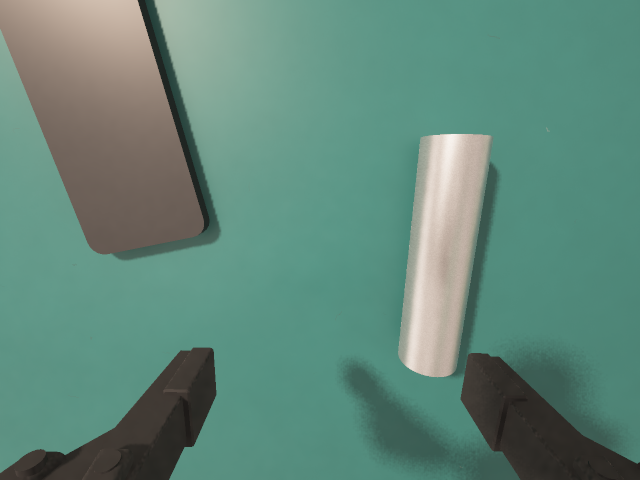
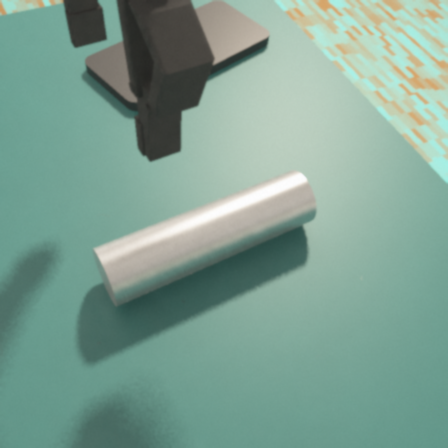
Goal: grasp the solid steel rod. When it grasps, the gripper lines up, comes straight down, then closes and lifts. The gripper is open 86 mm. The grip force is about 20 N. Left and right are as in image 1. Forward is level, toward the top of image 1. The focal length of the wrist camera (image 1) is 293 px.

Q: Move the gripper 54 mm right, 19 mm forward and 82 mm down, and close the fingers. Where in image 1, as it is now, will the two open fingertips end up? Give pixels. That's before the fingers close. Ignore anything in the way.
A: (349, 252) and (490, 256)

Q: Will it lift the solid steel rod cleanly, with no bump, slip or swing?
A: Yes.

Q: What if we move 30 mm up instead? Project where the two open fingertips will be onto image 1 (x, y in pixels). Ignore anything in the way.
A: (173, 456) and (522, 461)
